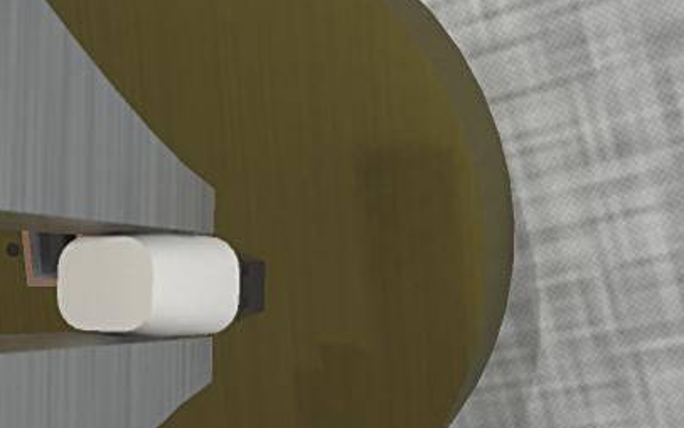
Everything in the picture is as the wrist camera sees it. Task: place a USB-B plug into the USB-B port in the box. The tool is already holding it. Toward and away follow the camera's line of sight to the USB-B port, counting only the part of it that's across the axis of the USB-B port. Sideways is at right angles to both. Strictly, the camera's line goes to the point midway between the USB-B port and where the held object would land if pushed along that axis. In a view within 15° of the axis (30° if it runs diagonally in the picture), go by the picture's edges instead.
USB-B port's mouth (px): (53, 249)
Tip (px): (235, 285)
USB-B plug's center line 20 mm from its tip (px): (155, 284)
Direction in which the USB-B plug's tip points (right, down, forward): [0.44, 0.01, 0.90]
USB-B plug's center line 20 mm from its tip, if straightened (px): (157, 327)
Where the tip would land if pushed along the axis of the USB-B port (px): (310, 245)

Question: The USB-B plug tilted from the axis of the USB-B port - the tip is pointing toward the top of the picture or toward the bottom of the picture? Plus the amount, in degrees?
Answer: 12° down

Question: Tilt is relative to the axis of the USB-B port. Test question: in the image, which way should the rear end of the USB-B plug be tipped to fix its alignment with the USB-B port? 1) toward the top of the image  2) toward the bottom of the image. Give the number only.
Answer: 2

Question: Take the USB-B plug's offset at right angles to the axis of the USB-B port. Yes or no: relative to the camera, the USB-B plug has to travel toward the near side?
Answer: No
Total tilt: 12°
